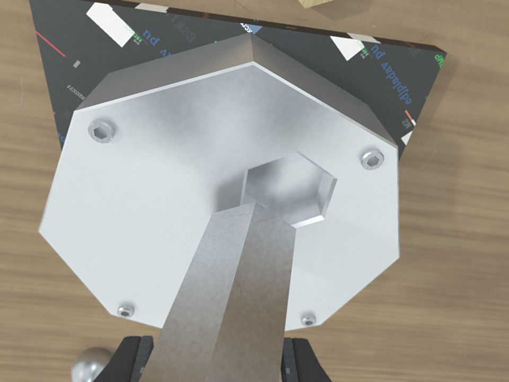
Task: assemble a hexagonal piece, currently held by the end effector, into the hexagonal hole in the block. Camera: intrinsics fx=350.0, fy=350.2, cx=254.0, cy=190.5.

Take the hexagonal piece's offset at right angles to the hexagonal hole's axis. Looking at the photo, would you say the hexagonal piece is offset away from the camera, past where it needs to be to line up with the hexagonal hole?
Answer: Yes
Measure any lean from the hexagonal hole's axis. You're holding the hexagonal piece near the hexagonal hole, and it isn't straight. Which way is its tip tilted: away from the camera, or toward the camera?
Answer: away
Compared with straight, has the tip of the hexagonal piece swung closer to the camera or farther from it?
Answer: farther
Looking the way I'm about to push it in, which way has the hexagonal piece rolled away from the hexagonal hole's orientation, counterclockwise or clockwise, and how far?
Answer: Counterclockwise, 3°.
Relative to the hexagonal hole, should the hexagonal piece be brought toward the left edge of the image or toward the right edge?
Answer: It should be brought toward the right edge.
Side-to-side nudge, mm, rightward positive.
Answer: 12.1 mm
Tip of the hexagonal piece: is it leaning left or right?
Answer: Right.
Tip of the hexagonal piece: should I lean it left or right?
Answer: Left.
